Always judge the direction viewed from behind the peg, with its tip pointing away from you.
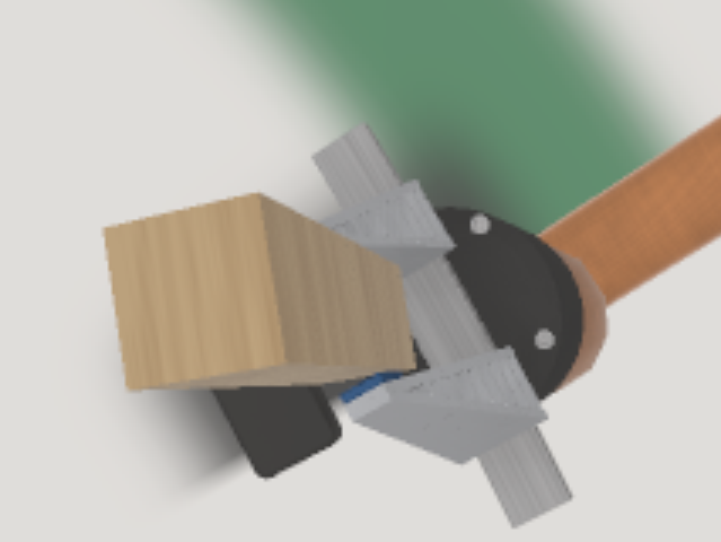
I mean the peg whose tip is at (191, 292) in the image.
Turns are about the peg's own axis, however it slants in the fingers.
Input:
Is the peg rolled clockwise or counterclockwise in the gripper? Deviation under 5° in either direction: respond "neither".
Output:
counterclockwise

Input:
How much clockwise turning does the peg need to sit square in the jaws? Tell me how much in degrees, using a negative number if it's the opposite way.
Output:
+19.8

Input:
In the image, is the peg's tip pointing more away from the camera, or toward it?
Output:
toward
